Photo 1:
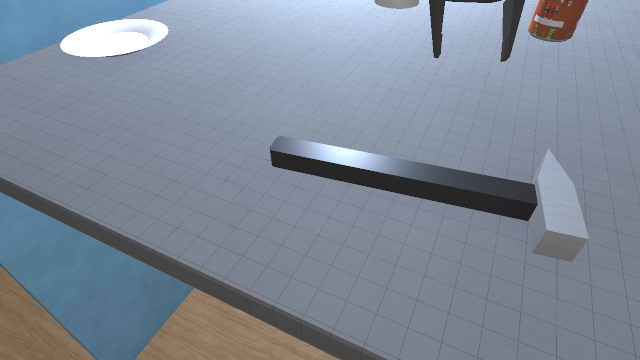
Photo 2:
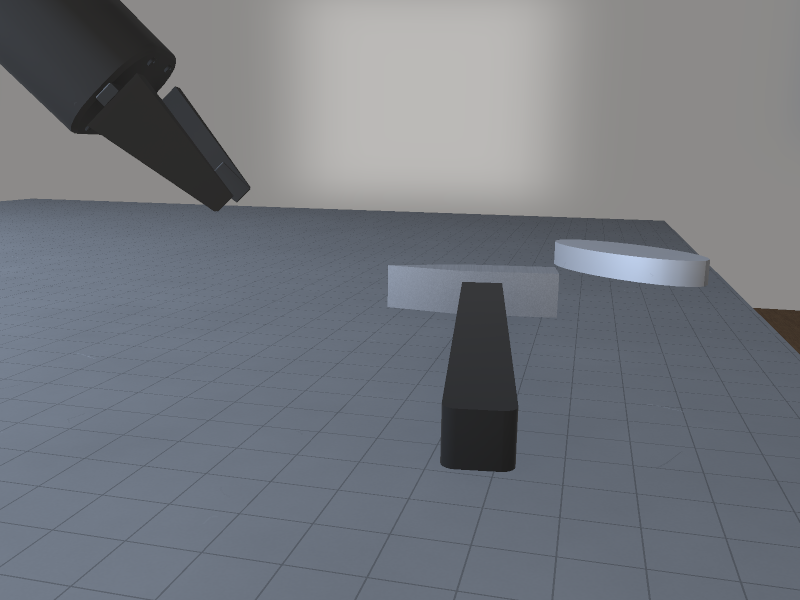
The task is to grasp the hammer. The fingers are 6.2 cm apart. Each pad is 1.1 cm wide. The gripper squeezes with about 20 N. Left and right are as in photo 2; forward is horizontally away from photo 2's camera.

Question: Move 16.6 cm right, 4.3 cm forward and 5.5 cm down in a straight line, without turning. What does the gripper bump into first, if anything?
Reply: The hammer
